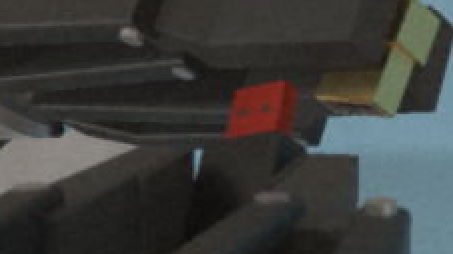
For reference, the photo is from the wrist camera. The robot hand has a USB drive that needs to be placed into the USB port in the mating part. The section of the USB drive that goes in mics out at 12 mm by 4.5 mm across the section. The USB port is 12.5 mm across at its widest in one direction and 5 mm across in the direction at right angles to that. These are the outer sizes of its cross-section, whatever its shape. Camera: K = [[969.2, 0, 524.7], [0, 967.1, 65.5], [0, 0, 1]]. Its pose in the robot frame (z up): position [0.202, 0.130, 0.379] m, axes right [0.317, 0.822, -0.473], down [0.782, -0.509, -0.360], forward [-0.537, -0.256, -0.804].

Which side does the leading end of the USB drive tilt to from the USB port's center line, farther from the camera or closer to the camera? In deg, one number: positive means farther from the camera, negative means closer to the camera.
+11
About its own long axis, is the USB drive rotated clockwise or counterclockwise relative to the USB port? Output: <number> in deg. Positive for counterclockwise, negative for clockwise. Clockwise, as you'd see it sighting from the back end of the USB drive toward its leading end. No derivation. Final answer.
-1
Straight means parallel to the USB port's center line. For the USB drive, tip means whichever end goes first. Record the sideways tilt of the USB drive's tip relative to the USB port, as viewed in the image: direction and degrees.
Left, 11°
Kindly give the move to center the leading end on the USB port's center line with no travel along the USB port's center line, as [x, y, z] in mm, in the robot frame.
[7.3, 7.2, -13.8]
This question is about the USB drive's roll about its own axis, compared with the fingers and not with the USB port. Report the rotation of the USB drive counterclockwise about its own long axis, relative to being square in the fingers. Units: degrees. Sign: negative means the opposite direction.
+26
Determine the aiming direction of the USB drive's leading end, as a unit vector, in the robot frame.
[-0.93, 0.35, -0.10]
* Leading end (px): [266, 89]
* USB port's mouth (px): [353, 108]
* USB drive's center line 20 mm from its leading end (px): [248, 184]
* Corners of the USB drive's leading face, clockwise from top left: [234, 89], [284, 79], [298, 89], [249, 99]
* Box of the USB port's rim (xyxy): [322, 100, 384, 116]
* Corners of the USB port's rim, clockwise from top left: [322, 100], [370, 105], [384, 116], [337, 111]
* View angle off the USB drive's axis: 63°
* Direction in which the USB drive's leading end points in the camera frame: [0.04, -0.87, 0.49]
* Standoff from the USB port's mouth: 3.4 mm
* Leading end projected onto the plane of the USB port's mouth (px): [273, 74]
